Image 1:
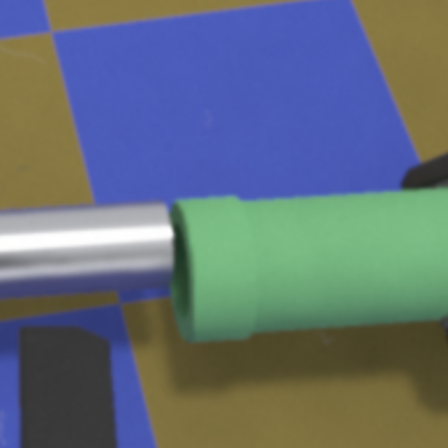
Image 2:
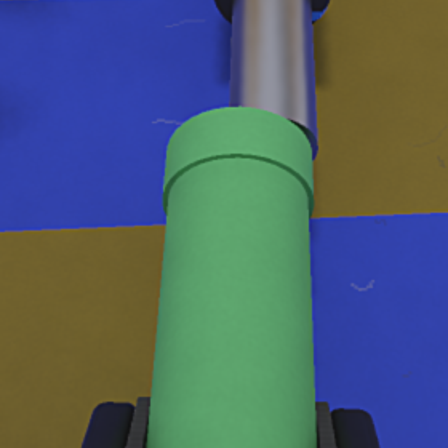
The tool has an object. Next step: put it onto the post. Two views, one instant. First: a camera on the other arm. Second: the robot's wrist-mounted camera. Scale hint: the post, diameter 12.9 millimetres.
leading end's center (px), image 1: (179, 271)
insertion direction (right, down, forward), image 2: [0.02, -0.70, 0.71]
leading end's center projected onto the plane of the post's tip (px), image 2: (239, 148)
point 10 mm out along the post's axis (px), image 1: (232, 239)
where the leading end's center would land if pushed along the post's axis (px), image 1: (169, 271)
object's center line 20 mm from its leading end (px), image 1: (315, 261)
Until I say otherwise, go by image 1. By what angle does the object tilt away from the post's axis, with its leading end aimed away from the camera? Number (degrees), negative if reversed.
0
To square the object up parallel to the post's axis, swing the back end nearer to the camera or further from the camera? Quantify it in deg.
0°
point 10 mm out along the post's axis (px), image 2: (273, 203)
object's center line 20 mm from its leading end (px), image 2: (236, 274)
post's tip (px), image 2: (272, 148)
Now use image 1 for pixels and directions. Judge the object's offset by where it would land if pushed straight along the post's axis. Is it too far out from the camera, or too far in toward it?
Too far in toward the camera, 2.3 mm.
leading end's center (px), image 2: (239, 156)
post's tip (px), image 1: (164, 243)
